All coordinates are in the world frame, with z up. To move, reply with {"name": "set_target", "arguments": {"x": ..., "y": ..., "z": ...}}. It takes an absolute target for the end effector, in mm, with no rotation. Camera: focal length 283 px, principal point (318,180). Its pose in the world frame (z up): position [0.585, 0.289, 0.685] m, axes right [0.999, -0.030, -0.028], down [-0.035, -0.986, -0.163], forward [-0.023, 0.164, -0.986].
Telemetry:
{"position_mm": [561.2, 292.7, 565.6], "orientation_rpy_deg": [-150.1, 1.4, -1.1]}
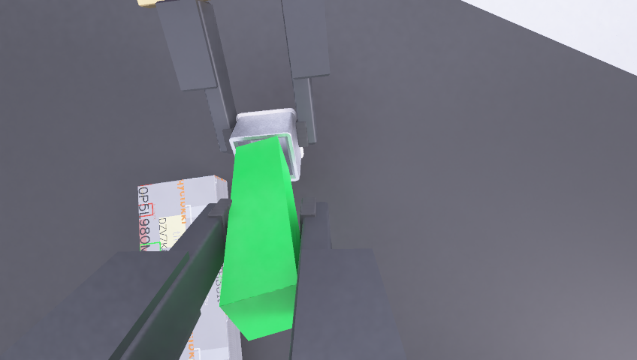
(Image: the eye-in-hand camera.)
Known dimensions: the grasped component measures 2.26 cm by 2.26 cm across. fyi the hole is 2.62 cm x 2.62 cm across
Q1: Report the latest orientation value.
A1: [-150.1, 1.4, -1.1]

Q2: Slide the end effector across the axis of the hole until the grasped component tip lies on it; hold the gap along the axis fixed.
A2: {"name": "set_target", "arguments": {"x": 561.6, "y": 290.3, "z": 562.8}}

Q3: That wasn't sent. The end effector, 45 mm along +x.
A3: {"name": "set_target", "arguments": {"x": 606.2, "y": 292.7, "z": 565.6}}
